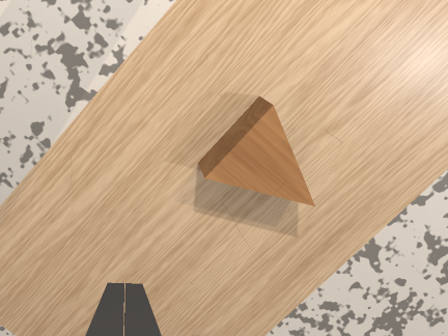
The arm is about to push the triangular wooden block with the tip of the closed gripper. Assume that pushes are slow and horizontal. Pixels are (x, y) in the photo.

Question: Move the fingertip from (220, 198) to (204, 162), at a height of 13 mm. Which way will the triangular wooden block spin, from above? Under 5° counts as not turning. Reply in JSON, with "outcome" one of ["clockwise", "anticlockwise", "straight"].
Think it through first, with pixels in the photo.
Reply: In the photo, it goes mostly up.
The center of mass is at (257, 156).
The push's line passes left of the center of mass.
Pushing up, left of the center of mass, turns it clockwise.
Answer: {"outcome": "clockwise"}
